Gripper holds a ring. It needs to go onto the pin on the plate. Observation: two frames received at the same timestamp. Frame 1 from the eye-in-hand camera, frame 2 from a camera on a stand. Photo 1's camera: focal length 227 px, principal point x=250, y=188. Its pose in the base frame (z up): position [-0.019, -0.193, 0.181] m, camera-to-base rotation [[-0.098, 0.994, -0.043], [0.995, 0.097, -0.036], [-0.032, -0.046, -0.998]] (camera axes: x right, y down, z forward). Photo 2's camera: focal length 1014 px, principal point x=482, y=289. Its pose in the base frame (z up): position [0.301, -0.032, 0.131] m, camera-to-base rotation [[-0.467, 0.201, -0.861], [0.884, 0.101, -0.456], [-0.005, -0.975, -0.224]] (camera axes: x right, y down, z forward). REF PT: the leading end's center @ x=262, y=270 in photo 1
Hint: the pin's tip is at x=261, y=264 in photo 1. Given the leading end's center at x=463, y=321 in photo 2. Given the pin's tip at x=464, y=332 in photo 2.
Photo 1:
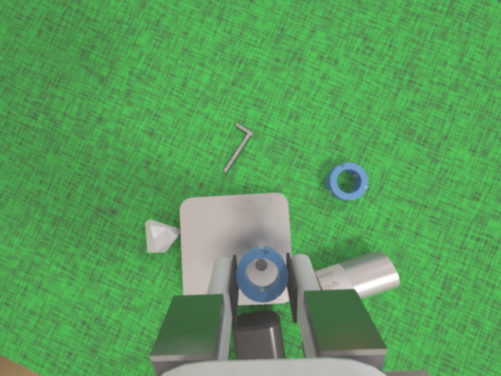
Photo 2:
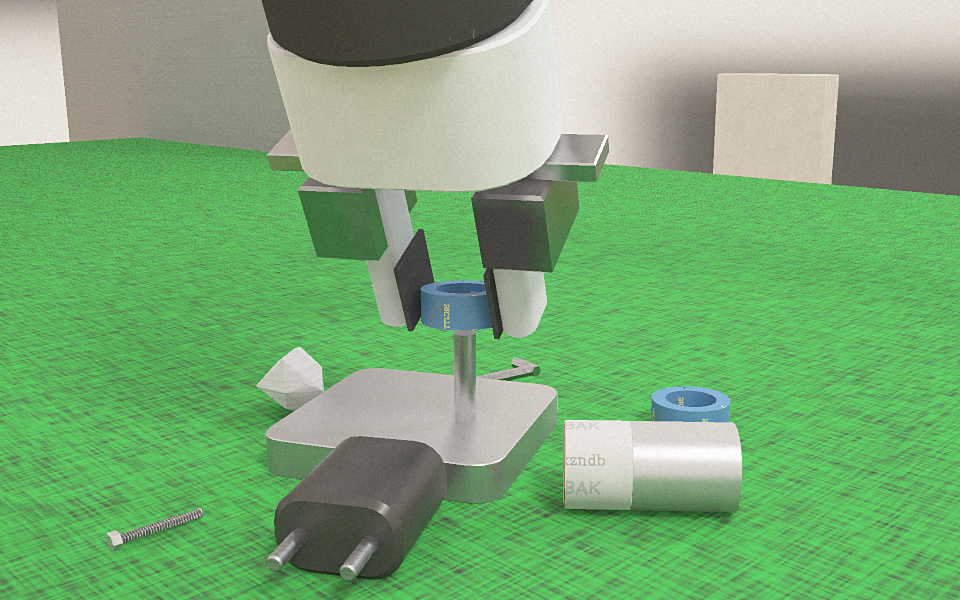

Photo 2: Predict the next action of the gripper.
Swing the ring's tail end 2° toward the camera, pivoting on its leading end. Then slide it straight on.
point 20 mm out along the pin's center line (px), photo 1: x=261, y=276
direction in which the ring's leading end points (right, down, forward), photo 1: [0.05, 0.08, 1.00]
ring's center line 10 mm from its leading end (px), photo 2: x=463, y=291
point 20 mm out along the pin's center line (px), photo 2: x=464, y=273
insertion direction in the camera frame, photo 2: [0.00, 0.97, 0.22]
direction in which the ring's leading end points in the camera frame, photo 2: [0.01, 0.98, 0.19]
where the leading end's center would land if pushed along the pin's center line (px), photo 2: x=463, y=334
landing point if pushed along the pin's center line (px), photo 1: x=261, y=267
